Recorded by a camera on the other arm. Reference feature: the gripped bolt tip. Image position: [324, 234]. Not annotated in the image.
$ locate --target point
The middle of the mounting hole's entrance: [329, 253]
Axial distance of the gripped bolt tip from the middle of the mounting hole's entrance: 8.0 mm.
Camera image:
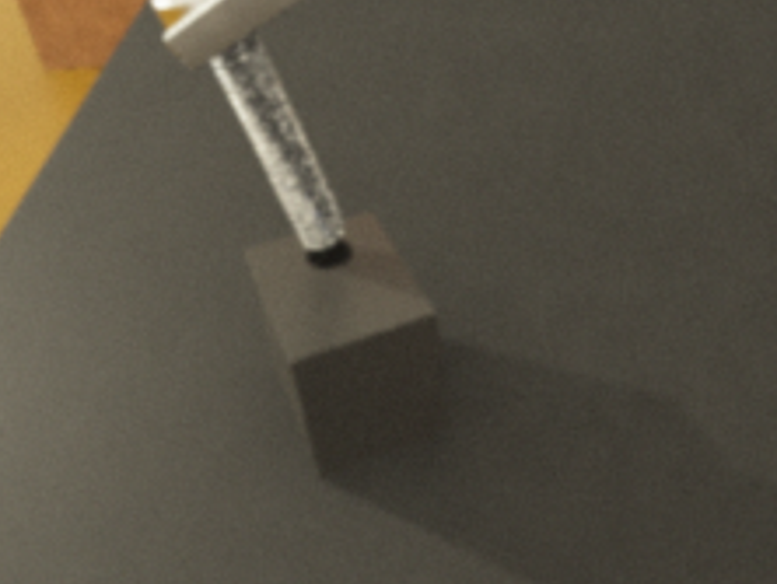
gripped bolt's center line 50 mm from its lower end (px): [267, 117]
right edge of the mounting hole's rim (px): [353, 248]
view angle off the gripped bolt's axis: 56°
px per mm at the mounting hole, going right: 2.8
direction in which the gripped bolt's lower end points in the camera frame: [0.28, 0.74, 0.62]
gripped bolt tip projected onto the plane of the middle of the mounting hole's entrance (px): [327, 252]
